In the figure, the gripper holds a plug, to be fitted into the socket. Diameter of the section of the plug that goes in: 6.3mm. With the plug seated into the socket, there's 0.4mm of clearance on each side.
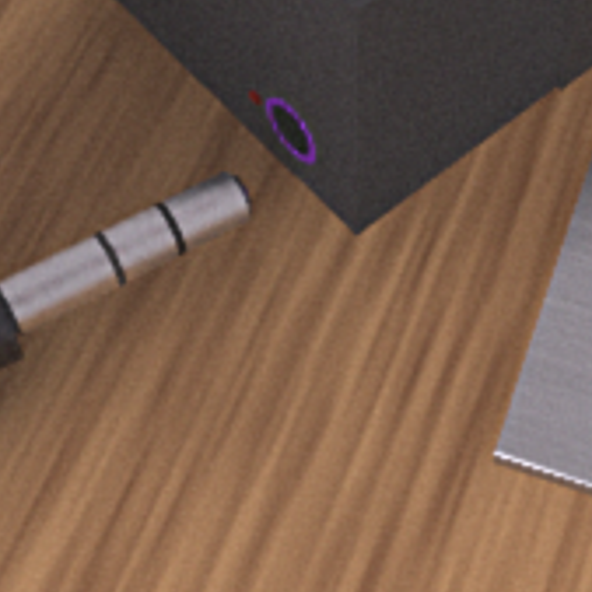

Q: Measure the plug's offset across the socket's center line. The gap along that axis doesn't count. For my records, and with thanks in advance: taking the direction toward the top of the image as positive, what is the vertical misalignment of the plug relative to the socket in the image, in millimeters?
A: -3 mm

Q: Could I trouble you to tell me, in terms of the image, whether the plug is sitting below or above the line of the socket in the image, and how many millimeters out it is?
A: Below, 3 mm

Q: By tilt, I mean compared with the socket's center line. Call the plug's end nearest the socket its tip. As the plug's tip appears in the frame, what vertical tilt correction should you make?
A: Tip tilted up

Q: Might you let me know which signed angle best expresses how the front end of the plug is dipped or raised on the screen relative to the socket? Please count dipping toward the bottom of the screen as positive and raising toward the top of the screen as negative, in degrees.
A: +8°
